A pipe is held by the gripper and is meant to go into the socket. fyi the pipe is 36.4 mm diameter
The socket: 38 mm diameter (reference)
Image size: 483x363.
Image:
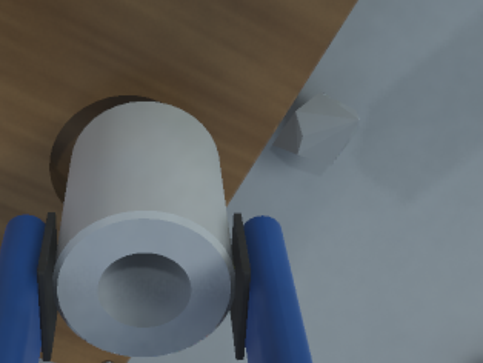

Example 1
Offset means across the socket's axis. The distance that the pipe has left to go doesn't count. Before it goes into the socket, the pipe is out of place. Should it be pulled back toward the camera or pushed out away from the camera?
Pushed out
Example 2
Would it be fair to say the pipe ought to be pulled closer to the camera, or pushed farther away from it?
pushed
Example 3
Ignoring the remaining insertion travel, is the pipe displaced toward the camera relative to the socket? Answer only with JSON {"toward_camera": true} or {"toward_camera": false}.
{"toward_camera": true}
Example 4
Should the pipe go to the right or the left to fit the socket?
It should go to the left.
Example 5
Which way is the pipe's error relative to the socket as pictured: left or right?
Right
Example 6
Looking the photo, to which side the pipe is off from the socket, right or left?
Right
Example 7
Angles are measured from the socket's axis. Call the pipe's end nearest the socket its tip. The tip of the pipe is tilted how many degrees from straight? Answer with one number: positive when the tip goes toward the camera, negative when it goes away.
+2°
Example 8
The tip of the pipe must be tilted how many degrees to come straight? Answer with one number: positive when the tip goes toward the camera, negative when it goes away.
-2°
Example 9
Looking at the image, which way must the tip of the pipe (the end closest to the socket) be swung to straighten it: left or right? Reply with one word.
left
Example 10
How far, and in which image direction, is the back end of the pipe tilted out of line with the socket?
9° to the left
